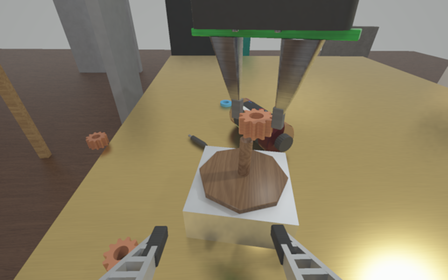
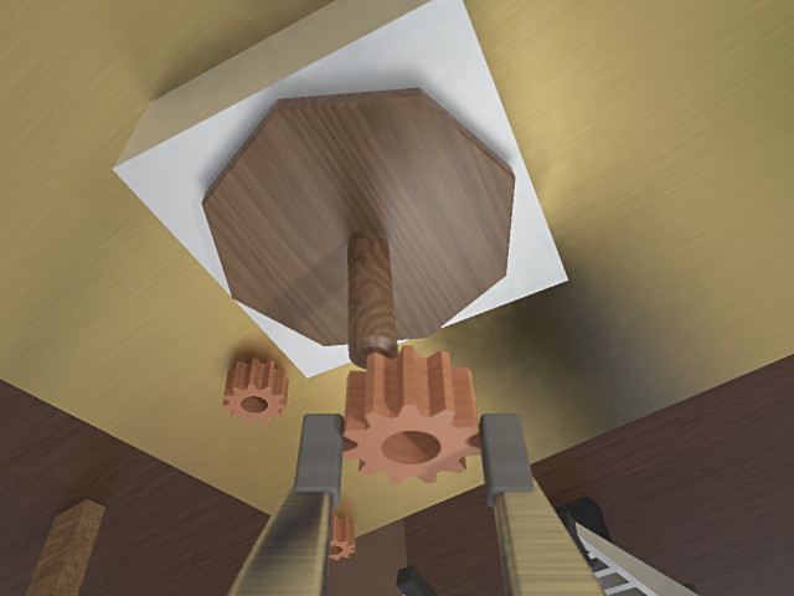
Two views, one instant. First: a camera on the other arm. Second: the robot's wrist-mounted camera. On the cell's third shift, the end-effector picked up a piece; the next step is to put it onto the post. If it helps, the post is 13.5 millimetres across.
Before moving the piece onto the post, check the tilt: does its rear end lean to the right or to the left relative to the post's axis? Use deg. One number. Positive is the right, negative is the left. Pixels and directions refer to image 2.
-4
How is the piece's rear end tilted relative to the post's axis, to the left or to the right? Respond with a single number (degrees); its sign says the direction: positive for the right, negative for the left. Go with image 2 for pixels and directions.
-4
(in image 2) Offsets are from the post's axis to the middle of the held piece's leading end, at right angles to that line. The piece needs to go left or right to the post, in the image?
Left
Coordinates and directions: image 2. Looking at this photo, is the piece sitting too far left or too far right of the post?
It's sitting too far right.
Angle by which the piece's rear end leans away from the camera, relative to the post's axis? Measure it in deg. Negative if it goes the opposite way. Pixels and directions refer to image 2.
0
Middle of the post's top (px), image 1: x=246, y=137
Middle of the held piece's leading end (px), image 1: x=255, y=131
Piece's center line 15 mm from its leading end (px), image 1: x=256, y=117
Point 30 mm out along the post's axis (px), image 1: x=249, y=111
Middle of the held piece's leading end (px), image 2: x=409, y=389
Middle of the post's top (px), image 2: x=373, y=358
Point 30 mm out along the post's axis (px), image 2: x=378, y=457
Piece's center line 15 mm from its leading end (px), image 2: x=411, y=439
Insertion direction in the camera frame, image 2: [-0.06, -0.66, 0.75]
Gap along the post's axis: 10.8 mm
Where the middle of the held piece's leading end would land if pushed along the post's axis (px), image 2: x=406, y=357
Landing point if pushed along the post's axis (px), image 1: x=254, y=140
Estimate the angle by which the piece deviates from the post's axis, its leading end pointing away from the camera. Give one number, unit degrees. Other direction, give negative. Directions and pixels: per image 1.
-1
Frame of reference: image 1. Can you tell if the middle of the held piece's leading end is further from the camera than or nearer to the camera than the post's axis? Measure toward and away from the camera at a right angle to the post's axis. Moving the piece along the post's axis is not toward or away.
Nearer
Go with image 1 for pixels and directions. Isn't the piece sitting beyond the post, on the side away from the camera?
No
